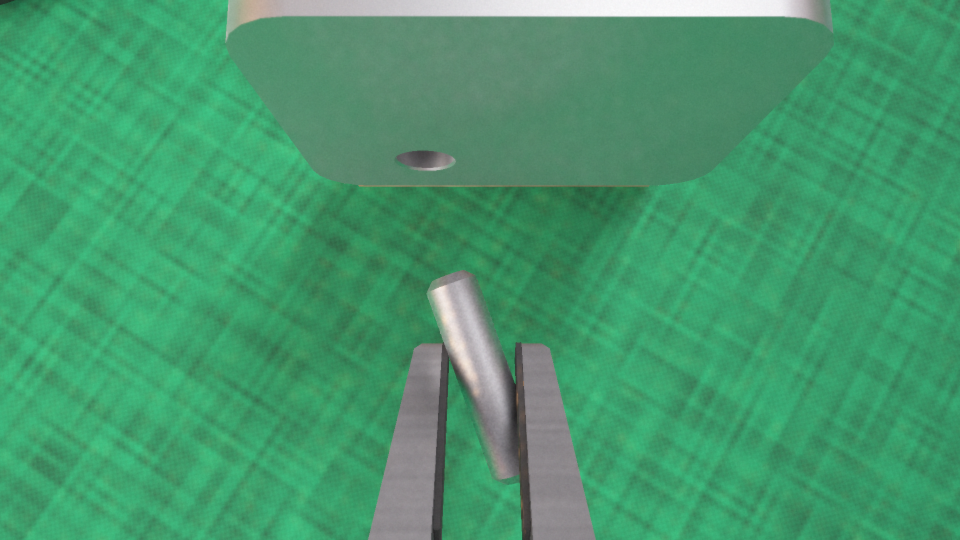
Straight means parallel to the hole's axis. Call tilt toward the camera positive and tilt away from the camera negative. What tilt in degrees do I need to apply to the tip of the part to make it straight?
-6.1°
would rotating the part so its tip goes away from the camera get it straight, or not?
yes
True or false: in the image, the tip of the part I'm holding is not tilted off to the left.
False
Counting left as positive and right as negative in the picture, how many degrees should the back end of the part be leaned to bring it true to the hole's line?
20.3°
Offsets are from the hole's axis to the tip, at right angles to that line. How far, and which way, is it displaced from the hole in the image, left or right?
3.6 mm right
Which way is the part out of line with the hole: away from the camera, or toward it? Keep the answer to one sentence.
It is out of line away from the camera.
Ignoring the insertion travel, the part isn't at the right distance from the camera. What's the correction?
Bring it closer to the camera.
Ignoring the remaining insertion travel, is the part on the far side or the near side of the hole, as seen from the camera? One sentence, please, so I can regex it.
It is on the far side.
